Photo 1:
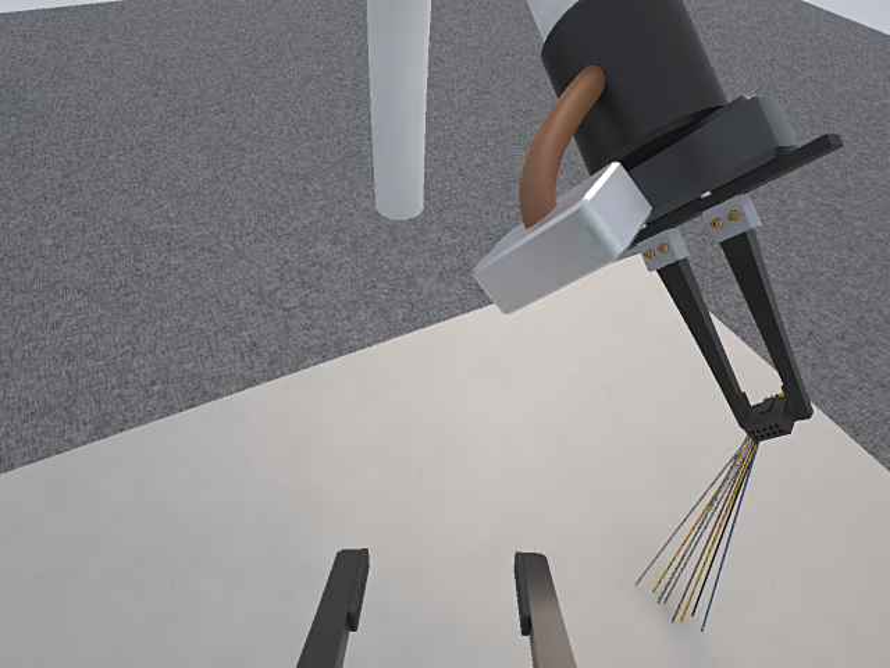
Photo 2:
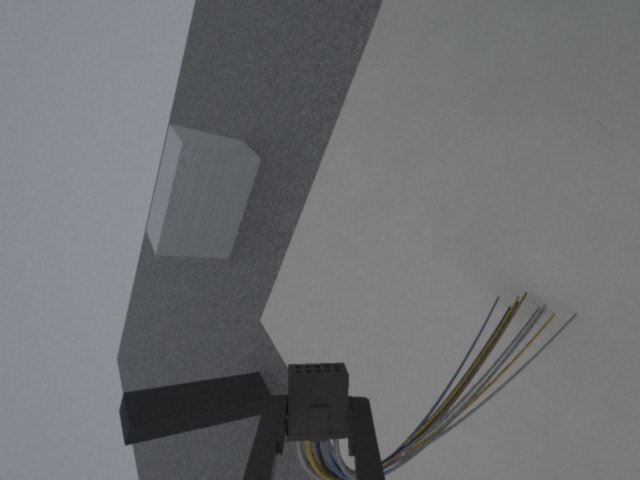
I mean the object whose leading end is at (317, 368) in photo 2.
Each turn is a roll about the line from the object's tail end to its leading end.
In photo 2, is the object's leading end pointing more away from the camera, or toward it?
Toward
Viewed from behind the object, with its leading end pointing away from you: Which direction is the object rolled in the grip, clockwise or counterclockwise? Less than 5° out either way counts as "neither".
Clockwise
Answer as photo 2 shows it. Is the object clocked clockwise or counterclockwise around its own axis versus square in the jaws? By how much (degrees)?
Counterclockwise, 7.5°
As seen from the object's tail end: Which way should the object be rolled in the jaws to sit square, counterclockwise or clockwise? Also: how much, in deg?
Counterclockwise, 7.5°
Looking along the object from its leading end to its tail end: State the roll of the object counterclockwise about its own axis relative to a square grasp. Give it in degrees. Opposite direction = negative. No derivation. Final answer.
7.5
